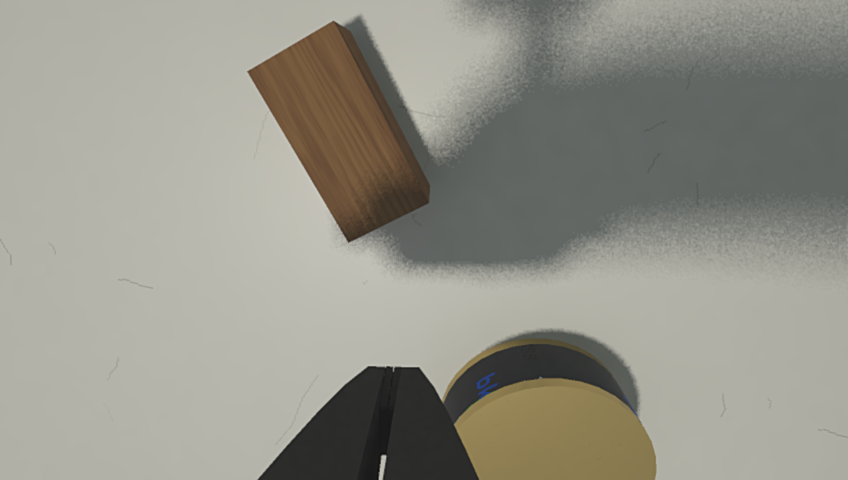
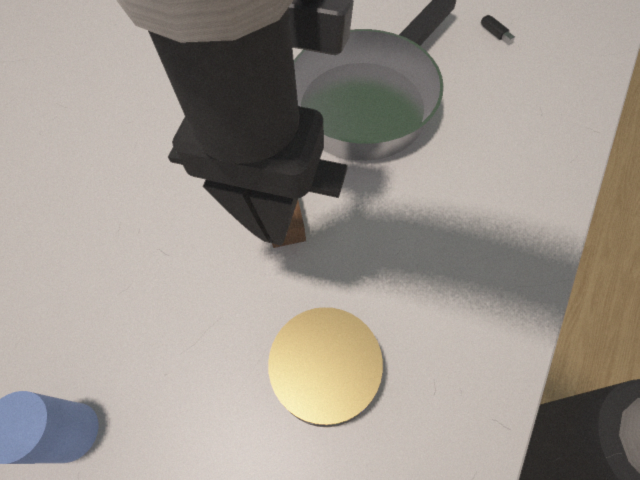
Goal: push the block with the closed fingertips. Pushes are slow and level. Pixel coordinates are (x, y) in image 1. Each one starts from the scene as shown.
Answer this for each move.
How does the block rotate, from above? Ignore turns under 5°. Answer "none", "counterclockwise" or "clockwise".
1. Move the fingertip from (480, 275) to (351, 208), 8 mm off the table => clockwise
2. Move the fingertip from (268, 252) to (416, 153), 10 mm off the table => counterclockwise
